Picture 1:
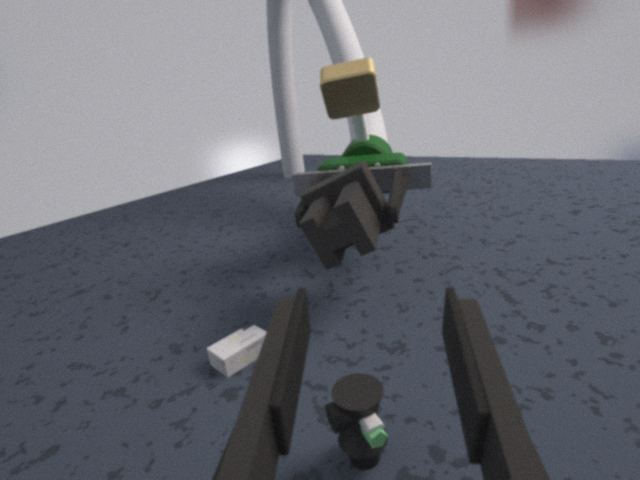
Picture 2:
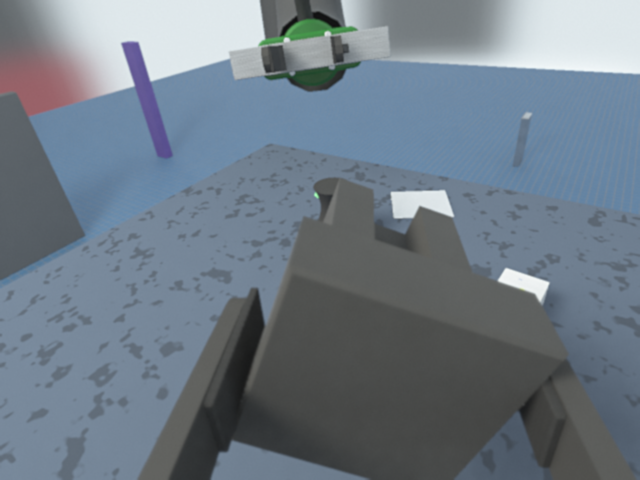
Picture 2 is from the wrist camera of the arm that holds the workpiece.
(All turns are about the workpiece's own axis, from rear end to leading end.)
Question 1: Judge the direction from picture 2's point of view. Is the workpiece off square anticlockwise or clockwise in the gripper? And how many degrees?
clockwise, 22 degrees
